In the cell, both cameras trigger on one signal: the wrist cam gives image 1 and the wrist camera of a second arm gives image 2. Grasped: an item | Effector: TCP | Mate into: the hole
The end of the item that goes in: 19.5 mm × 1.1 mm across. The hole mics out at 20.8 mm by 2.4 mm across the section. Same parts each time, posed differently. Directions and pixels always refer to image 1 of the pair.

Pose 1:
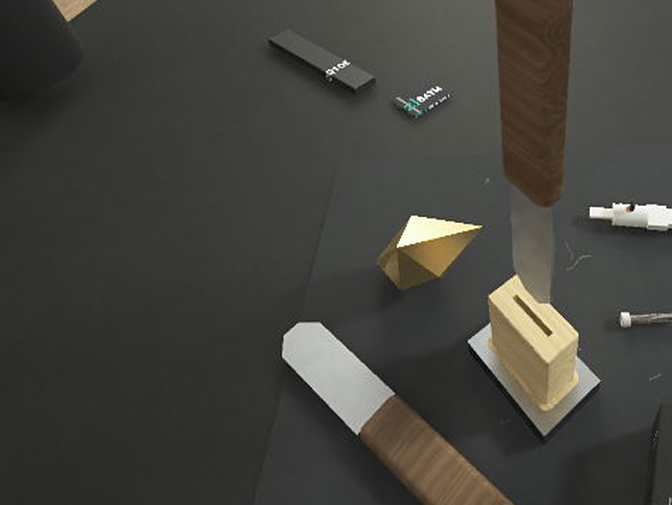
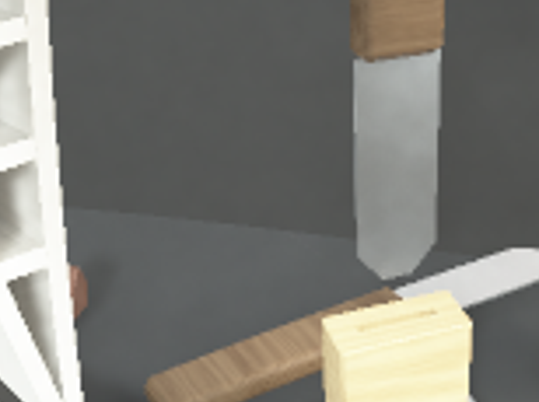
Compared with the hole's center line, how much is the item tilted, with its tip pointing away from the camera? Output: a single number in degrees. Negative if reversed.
0
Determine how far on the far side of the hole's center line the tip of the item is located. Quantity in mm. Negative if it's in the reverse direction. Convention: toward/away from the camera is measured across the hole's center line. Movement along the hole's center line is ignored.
0.0
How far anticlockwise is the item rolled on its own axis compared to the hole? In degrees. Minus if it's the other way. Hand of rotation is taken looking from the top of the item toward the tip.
0

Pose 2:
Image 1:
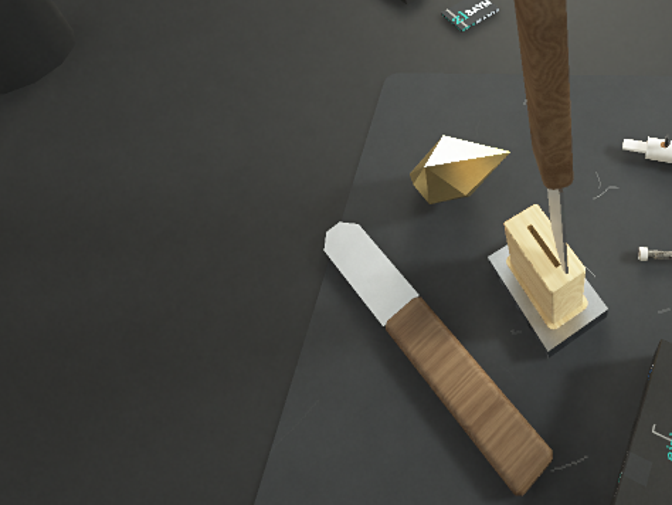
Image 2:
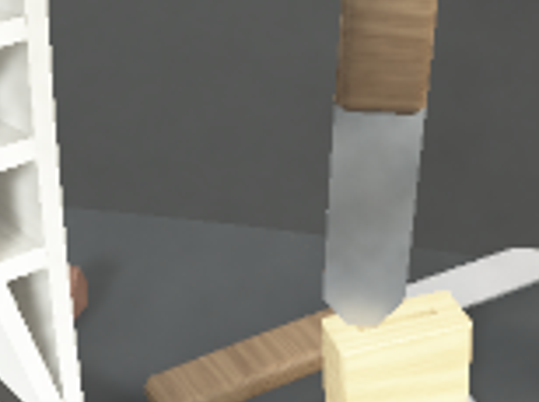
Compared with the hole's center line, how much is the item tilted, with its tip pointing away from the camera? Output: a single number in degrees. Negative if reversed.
-4
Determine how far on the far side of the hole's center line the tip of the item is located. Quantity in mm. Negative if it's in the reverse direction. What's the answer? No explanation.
-7.4
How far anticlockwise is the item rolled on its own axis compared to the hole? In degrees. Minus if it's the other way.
-19

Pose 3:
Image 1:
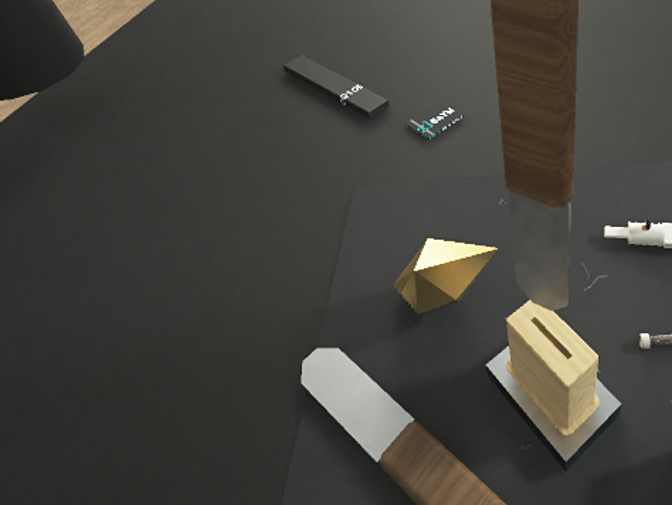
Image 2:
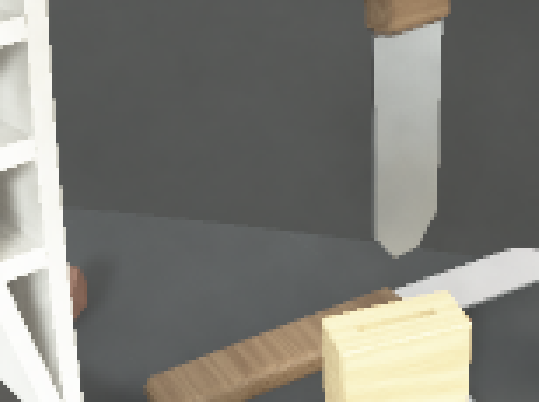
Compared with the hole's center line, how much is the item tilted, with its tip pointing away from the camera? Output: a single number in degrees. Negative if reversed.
0
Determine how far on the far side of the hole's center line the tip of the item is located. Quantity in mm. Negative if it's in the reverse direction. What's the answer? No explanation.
1.3
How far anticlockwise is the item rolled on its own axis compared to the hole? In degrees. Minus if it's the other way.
21

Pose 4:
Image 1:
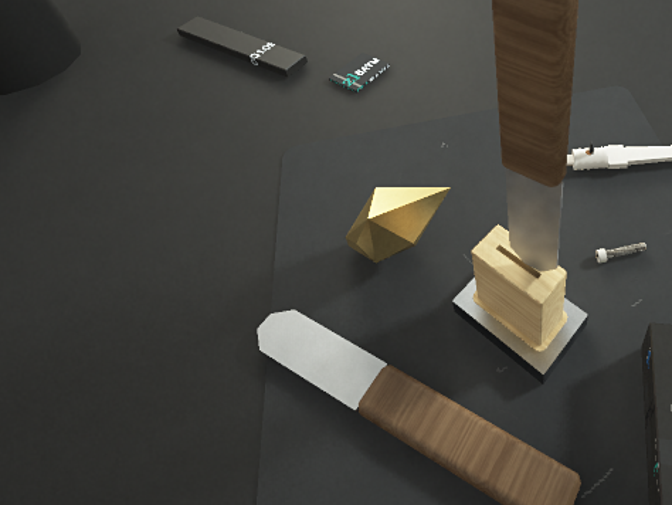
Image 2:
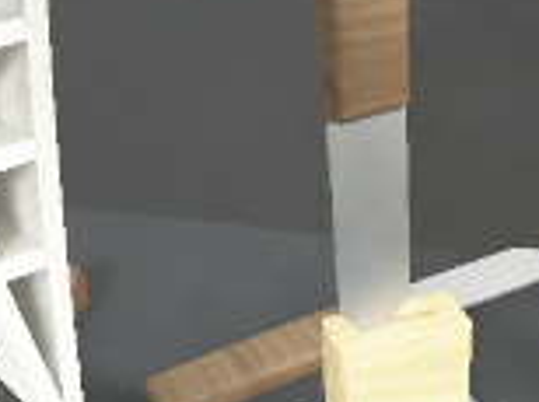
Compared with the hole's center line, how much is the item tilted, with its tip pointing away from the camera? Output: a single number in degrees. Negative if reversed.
2
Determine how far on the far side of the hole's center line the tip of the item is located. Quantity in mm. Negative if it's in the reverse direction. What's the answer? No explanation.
-2.6
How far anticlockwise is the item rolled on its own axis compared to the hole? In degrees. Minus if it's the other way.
9

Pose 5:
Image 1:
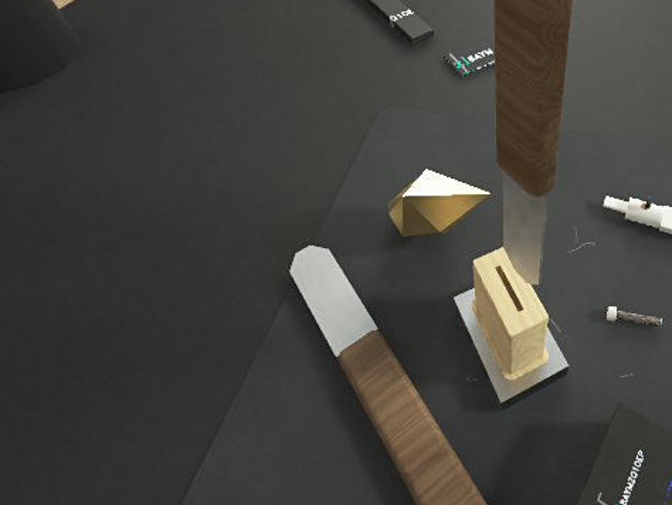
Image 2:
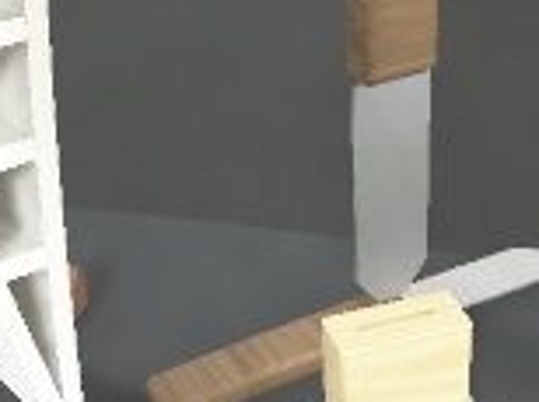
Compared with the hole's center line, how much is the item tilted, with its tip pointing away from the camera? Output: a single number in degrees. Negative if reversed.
0
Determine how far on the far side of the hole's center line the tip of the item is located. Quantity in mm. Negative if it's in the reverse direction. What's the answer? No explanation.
-0.6
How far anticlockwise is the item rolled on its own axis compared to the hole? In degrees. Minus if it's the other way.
13
